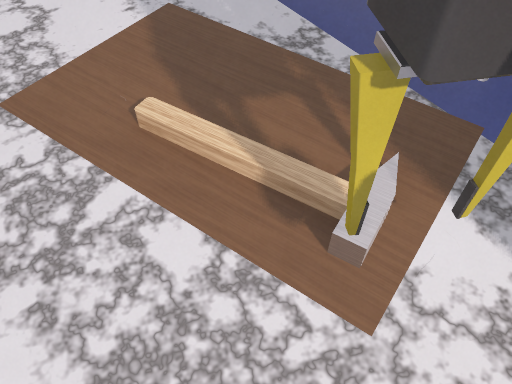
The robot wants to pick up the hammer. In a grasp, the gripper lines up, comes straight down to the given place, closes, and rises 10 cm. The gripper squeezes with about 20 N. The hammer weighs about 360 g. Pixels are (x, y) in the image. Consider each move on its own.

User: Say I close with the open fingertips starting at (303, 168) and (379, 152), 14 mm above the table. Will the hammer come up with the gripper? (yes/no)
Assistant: no

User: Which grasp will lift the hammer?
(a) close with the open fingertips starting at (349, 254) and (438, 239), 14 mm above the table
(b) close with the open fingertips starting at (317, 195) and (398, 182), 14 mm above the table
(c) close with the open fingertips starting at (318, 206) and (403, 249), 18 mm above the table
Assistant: (c)

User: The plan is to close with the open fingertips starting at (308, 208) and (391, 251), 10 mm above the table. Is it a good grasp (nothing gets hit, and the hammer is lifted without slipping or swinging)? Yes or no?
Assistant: Yes
